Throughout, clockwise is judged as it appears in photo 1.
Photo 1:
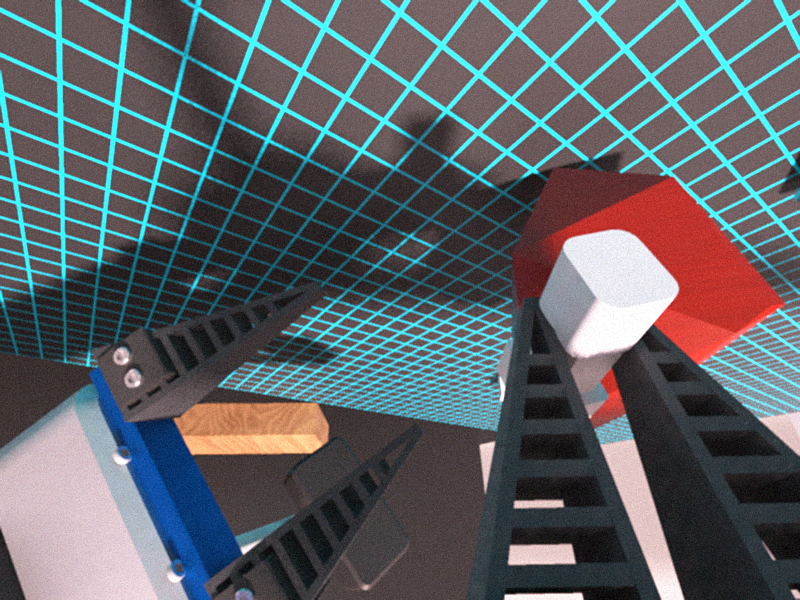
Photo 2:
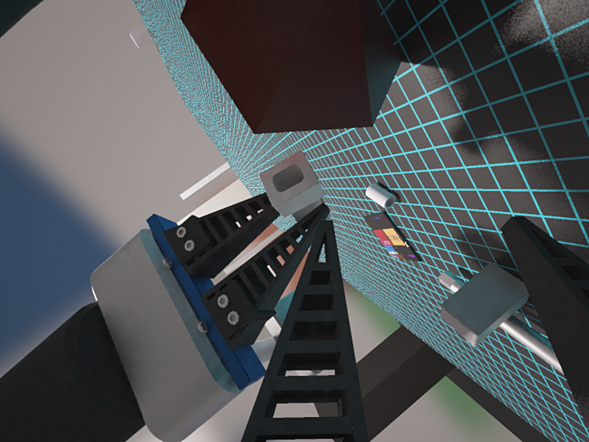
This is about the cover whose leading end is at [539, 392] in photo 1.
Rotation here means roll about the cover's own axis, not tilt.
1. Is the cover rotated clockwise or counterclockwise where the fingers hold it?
counterclockwise
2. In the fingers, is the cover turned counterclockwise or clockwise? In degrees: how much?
counterclockwise, 13°
